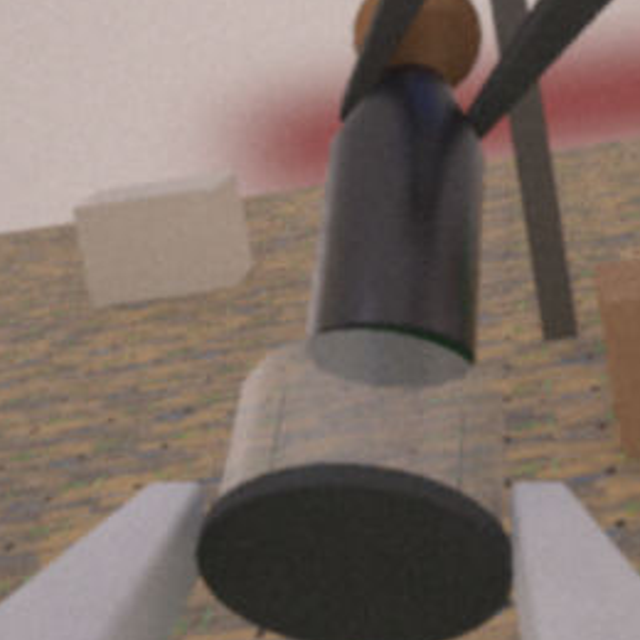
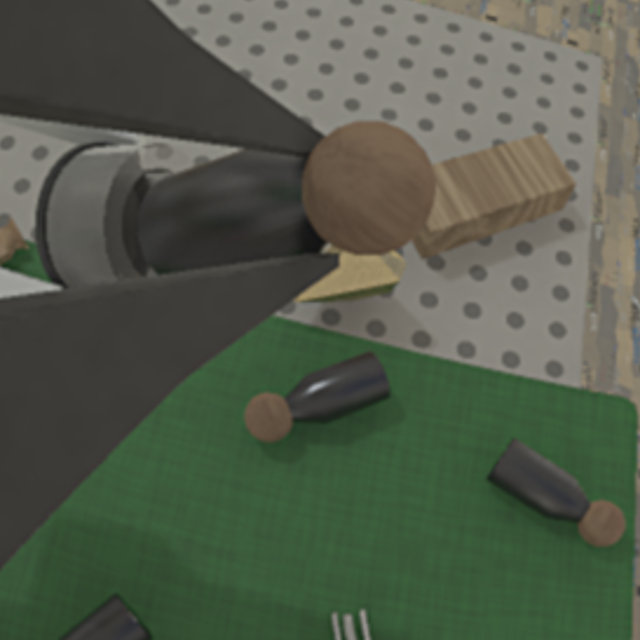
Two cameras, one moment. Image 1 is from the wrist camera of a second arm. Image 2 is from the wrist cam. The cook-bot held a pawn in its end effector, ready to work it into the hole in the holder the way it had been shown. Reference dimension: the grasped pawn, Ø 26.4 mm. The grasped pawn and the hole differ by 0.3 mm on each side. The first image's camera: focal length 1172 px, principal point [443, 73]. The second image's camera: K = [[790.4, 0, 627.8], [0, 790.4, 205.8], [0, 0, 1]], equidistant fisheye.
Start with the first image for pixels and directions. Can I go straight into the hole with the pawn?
Not yet. Tilt the pawn's rear end 17 deg away from the camera, pivoting on its leading end. Move the pawn 2 mm left and 1 mm away from the camera. Then guide it straight in.
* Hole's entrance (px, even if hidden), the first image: [372, 415]
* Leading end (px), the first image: [389, 358]
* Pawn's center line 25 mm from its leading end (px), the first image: [402, 213]
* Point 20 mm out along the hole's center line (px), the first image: [383, 310]
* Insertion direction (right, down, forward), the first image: [-0.05, 0.62, -0.79]
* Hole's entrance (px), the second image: [161, 225]
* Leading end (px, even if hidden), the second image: [185, 231]
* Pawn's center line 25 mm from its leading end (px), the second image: [247, 216]
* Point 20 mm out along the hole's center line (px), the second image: [223, 226]
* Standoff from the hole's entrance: 10 mm
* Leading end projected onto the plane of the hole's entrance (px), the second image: [156, 230]
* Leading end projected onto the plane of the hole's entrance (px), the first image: [384, 411]

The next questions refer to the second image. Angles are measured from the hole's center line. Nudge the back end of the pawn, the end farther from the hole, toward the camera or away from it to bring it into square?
Away from it

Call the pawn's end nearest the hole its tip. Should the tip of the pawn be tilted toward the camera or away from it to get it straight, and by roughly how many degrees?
Toward the camera, 16°

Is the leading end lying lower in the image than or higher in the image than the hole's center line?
Lower
